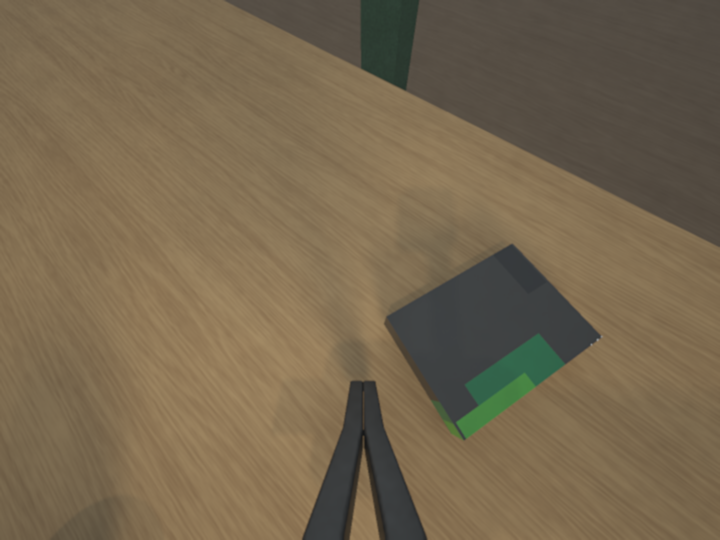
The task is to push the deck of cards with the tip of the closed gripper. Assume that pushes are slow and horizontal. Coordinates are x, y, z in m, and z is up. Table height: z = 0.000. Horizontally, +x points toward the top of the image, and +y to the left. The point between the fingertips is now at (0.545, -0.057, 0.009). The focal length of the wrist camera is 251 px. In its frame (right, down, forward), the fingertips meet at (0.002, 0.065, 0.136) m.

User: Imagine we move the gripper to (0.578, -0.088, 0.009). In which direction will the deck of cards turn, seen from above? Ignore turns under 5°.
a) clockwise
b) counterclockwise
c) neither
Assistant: a
